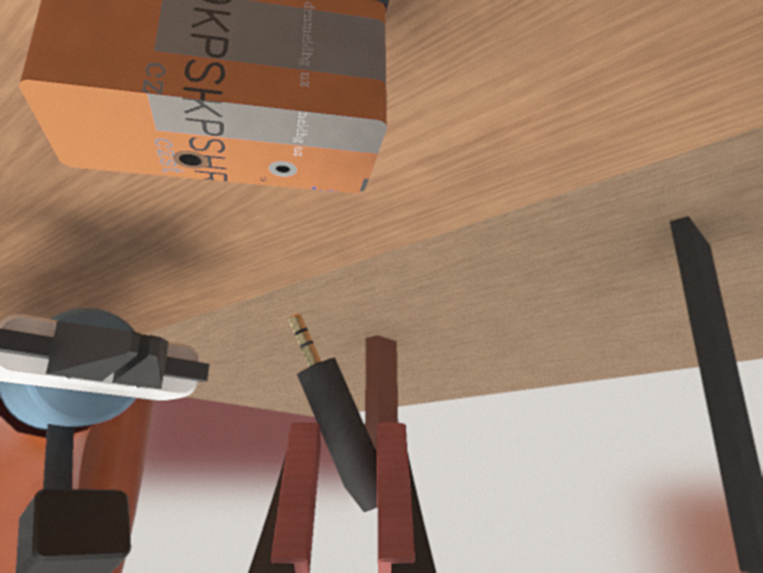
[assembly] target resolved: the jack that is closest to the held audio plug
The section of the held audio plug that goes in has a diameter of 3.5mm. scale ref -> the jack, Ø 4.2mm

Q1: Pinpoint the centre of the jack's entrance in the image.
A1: [282, 168]
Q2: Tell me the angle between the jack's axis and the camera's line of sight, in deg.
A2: 59 degrees
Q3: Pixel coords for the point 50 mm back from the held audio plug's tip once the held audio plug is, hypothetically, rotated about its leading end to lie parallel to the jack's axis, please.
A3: [284, 529]
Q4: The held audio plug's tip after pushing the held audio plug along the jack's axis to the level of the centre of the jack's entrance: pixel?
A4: [301, 167]
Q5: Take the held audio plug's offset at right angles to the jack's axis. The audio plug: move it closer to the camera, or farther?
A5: Farther
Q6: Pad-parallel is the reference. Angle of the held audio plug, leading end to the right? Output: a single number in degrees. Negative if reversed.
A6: -24
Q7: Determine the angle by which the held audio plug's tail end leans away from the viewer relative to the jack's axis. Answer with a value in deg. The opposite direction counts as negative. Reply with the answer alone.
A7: 5
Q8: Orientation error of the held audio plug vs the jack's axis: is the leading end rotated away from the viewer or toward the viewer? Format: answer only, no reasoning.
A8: toward
